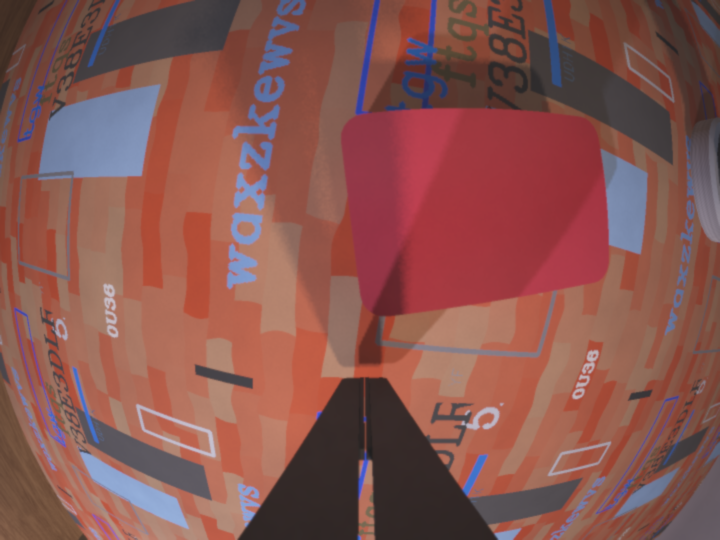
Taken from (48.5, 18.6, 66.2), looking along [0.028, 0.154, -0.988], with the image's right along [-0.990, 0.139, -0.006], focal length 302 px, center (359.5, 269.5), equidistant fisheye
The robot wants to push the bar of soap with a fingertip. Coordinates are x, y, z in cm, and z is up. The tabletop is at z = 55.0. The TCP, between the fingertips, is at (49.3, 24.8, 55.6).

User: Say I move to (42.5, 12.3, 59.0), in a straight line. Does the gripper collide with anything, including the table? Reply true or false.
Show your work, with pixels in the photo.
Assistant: Path of the gripper's tip: (364, 382) to (523, 13)
Height above the table: 0.6 cm to 4.0 cm
After 3.6 cm, a finger hits the bar of soap at (388, 314).
Answer: true
